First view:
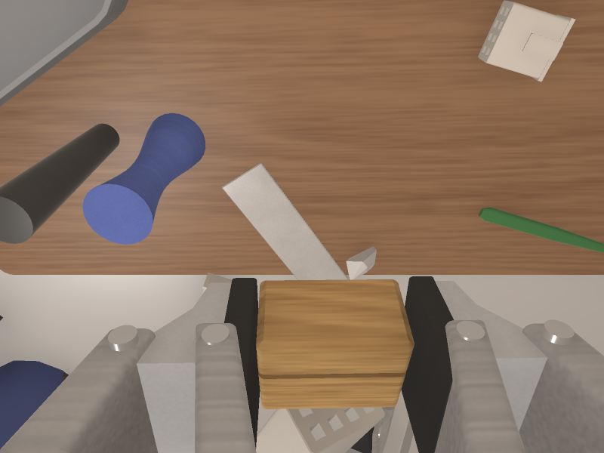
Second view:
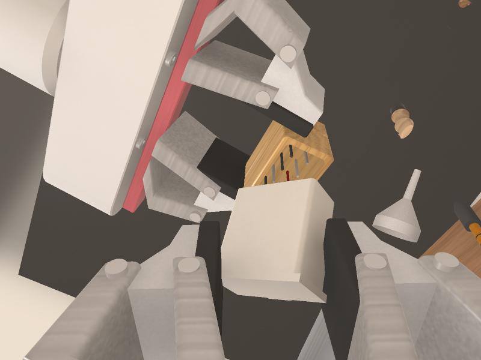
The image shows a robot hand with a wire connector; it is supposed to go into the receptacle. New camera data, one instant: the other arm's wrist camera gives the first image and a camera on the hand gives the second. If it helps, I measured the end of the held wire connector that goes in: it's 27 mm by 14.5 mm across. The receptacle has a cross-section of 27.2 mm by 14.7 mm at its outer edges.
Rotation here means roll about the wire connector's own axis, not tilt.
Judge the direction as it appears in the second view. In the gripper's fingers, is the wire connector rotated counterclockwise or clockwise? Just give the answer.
counterclockwise
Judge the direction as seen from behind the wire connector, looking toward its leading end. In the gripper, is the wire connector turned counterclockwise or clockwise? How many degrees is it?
35 degrees counterclockwise
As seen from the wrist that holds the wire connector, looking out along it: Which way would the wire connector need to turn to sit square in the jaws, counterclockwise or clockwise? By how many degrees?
35 degrees clockwise
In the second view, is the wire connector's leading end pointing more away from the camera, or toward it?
away
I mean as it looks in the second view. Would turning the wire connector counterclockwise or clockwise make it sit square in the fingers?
clockwise
